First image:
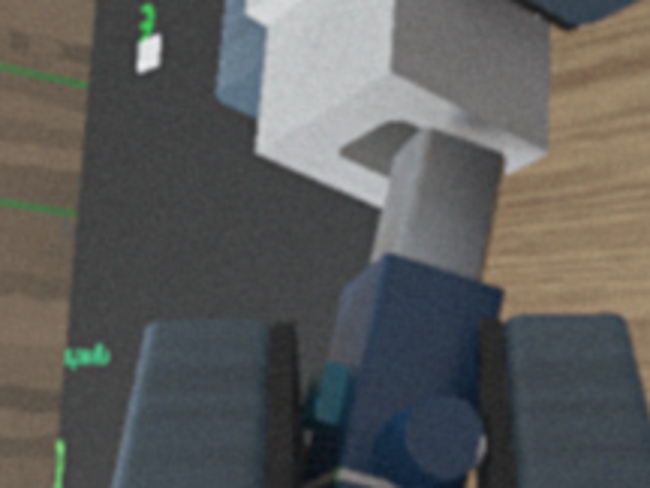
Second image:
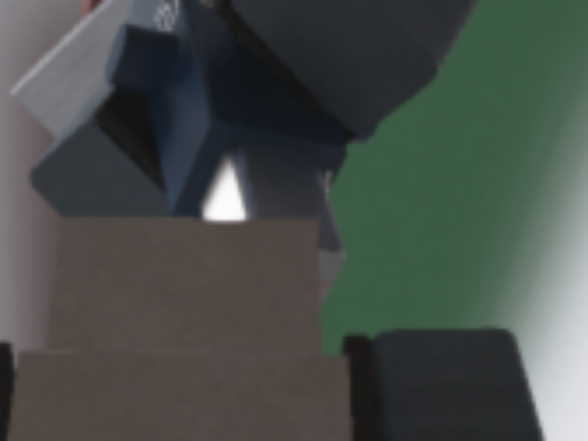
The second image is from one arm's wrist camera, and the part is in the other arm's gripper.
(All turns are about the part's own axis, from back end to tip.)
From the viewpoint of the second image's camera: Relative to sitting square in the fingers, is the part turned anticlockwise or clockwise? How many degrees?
20° anticlockwise
